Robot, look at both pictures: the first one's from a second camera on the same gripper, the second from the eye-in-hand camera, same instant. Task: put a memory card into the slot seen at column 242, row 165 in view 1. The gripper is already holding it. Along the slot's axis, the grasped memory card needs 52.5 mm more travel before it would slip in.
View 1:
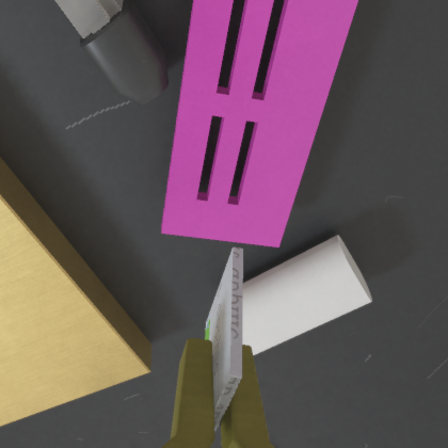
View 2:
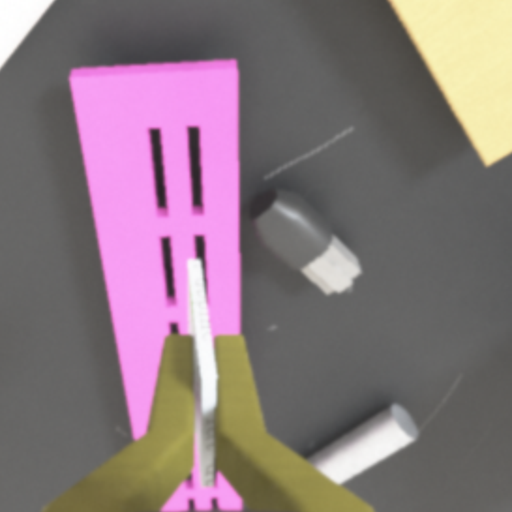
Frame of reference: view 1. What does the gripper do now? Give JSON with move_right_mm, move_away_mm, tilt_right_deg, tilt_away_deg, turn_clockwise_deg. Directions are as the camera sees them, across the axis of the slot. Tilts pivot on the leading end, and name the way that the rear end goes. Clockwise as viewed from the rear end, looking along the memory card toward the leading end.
{"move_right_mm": 8.2, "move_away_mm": 1.7, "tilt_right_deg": 5, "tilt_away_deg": -5, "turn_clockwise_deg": -3}
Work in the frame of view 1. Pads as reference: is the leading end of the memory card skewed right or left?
Right
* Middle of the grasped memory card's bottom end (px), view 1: (223, 287)
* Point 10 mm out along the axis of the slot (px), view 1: (245, 184)
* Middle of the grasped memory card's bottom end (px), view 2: (193, 313)
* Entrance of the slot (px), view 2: (158, 174)
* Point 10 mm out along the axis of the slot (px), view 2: (157, 196)
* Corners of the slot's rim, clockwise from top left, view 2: (147, 127), (161, 127), (169, 217), (156, 217)
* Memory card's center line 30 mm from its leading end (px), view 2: (206, 426)
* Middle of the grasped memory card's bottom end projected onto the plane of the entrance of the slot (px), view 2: (192, 169)
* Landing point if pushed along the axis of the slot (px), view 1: (212, 164)
